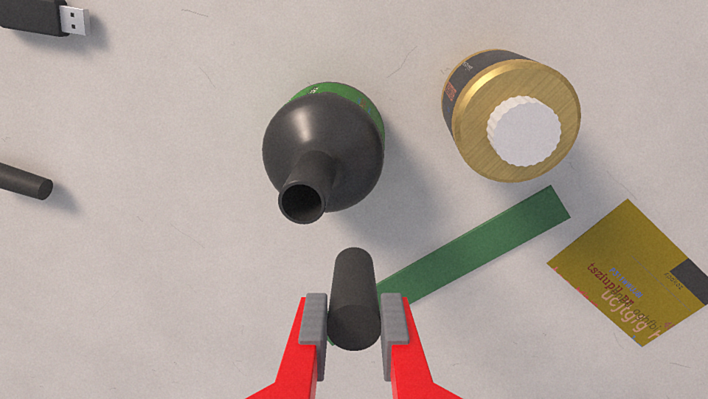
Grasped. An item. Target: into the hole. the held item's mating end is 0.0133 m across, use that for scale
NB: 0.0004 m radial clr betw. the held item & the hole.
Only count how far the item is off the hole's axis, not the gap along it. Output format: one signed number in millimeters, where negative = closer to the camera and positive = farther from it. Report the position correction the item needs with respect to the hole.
-8.1
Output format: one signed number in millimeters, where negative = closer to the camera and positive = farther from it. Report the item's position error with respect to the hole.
8.1
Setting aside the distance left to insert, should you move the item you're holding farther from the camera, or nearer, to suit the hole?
Nearer
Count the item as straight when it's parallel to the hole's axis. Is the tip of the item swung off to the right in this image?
No.
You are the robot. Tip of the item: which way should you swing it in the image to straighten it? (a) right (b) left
a
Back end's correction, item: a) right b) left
b
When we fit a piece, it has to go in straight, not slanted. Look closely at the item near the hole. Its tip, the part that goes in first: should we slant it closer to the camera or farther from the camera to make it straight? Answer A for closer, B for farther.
A
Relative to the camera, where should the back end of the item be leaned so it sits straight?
Away from the camera
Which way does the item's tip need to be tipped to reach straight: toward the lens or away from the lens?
Toward the lens, by 4°.
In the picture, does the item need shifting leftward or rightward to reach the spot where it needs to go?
It needs shifting leftward.
